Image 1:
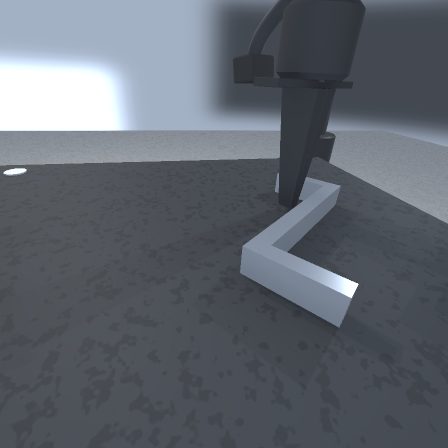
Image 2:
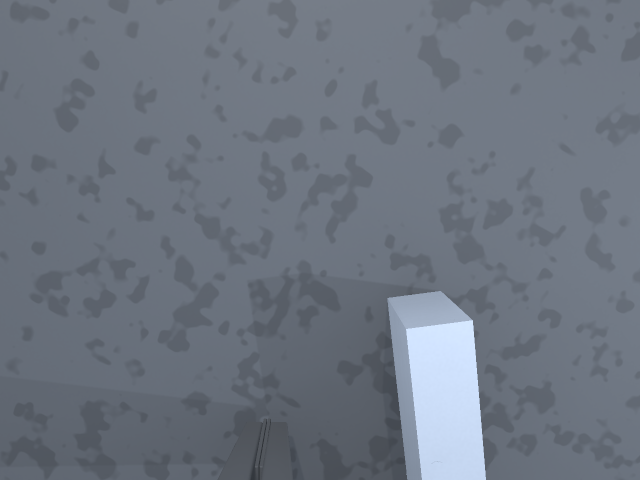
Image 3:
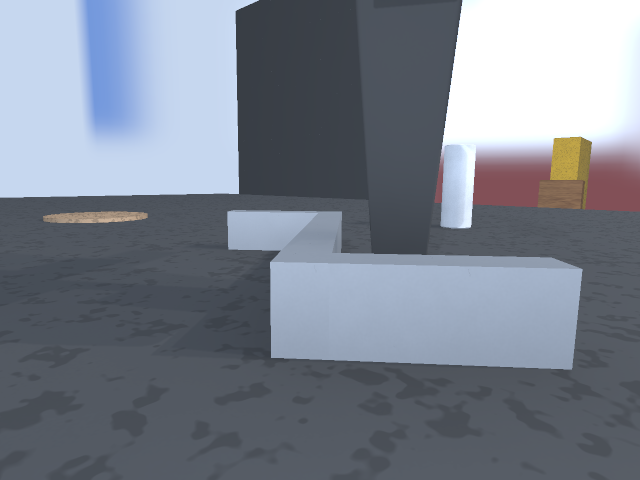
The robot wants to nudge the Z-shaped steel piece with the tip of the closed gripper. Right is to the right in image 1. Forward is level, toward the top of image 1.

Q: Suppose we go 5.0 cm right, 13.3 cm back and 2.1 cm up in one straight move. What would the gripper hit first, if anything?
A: The Z-shaped steel piece
